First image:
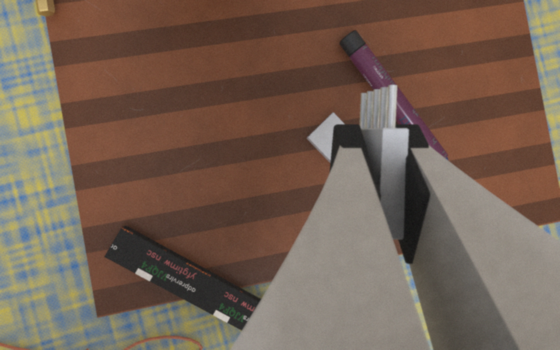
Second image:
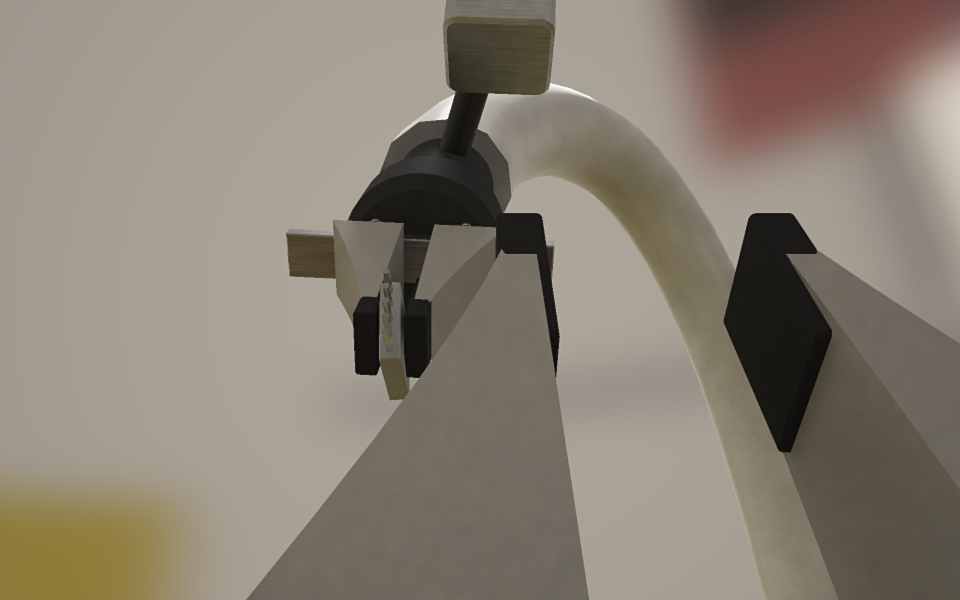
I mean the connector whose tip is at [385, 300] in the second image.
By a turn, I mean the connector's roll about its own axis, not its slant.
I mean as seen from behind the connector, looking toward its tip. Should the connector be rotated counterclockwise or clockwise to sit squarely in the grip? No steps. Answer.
counterclockwise

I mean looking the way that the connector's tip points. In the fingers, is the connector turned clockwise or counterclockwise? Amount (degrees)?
clockwise, 7.1 deg
